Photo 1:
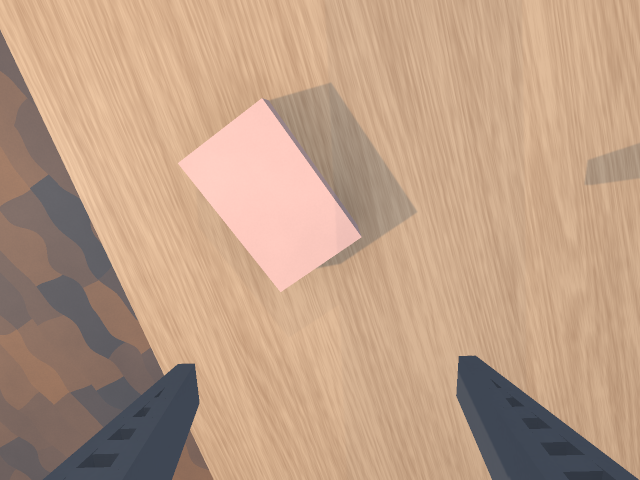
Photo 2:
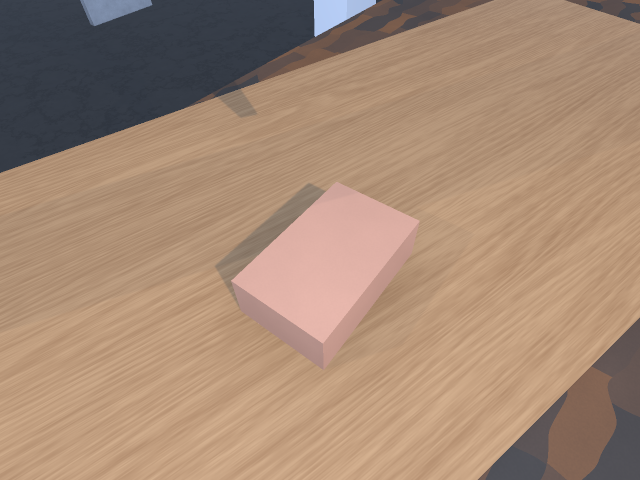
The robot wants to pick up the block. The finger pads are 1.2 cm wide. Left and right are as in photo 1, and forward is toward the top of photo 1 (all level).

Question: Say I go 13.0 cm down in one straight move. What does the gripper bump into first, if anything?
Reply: The block
